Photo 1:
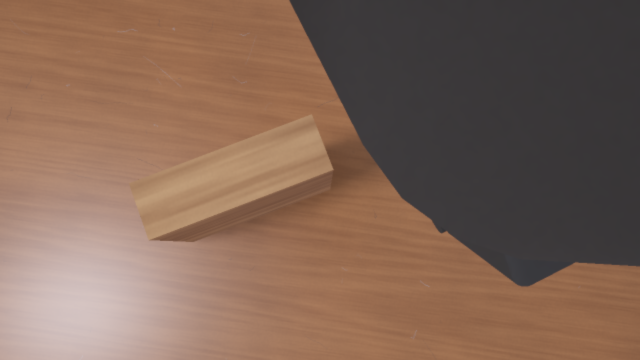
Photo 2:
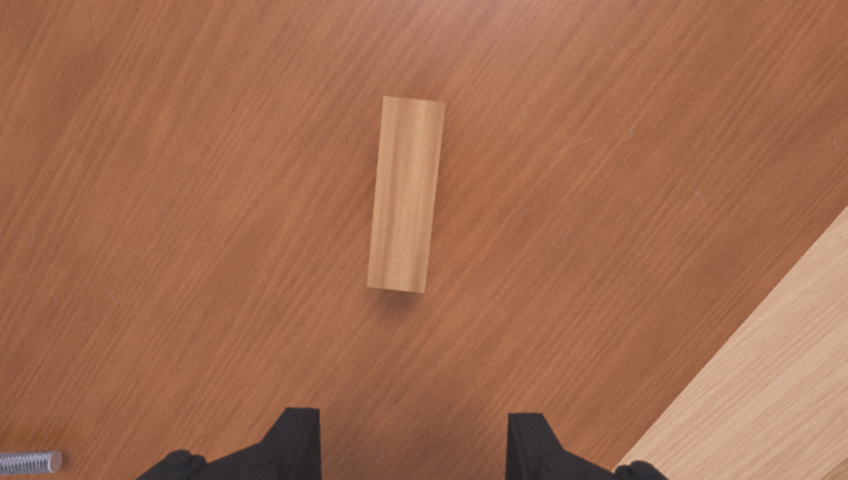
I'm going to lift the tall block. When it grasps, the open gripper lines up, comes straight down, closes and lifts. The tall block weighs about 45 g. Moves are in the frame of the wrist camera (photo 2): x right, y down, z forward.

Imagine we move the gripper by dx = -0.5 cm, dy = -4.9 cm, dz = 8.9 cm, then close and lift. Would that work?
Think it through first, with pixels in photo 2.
Open fingertips: [348, 236] and [460, 238]
Their height above the table: 3.4 cm
Way in: clear.
The fingers overlap it by 3.0 cm from their tips.
Width at the pads: 2.0 cm
Once gripped, the pads press on it head-on.
Weight: about 45 g
Center of mass: [409, 184], 2.1 cm horizontally from the middle of where it's gripped
The pads can hold that.
Answer: Yes
